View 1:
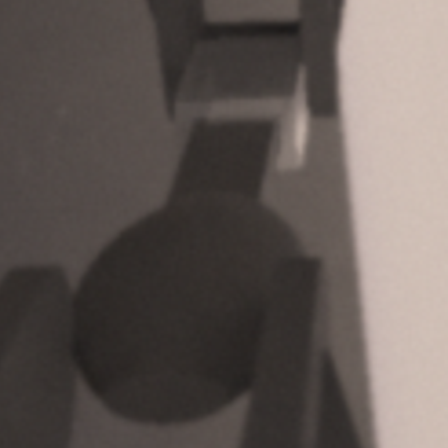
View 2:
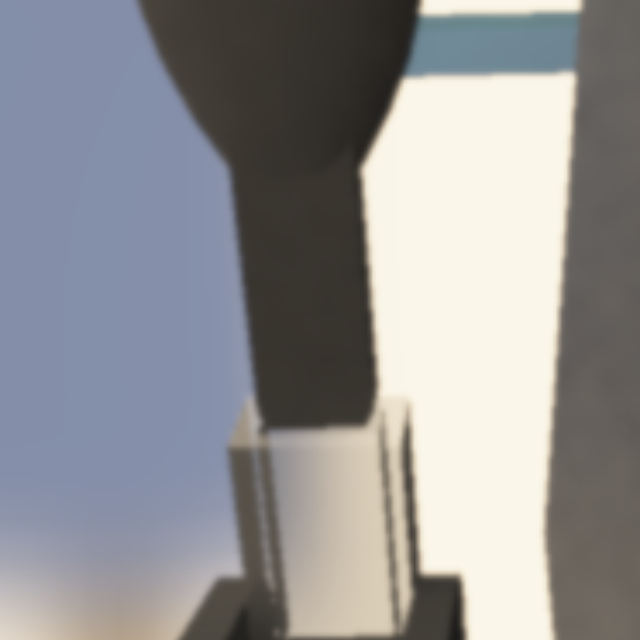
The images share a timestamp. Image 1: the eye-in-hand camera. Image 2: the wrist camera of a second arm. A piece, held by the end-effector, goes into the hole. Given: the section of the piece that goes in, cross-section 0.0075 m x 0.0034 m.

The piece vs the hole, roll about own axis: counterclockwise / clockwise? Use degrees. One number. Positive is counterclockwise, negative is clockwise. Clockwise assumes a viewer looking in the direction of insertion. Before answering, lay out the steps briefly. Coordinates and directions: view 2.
Across its tip, its midline runs from [273, 419] to [368, 418]
Matched to the hole, that would run from [273, 419] to [368, 418]
So it's rolled about 0°
Answer: 0
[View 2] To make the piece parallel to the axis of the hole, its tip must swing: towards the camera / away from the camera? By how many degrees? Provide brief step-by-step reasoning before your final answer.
Tip at [320, 419]
20 mm back along its center line: [292, 125]
If it were straight, that would be at [292, 125]
The difference has a component of 0.0 px away from the camera
At about 5.01 px/mm, that's 0.0 / 5.01 = 0.0 mm
Its rear end leans asin(0.0 / 20) = 0° that way
Answer: 0°
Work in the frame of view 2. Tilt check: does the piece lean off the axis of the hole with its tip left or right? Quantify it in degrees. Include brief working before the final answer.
Tip at [320, 419]
20 mm back along its center line: [292, 125]
If it were straight, that would be at [292, 125]
The difference has a component of 0.0 px left
At about 16.91 px/mm, that's 0.0 / 16.91 = 0.0 mm
Its rear end leans asin(0.0 / 20) = 0° that way
Answer: 0°
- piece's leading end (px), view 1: [236, 136]
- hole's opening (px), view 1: [236, 135]
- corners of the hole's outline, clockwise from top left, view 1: [192, 117], [278, 114], [281, 153], [195, 156]
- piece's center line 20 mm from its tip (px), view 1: [212, 226]
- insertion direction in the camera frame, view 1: [0.00, -0.27, 0.96]
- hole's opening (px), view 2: [321, 421]
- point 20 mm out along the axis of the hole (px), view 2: [293, 127]
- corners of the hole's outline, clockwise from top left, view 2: [265, 408], [384, 406], [378, 433], [255, 436]
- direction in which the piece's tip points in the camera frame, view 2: [0.01, 0.91, 0.42]
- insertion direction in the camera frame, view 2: [0.01, 0.91, 0.42]
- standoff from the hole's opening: 0.2 mm
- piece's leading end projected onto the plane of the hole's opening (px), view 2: [321, 421]
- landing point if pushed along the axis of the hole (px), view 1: [236, 135]
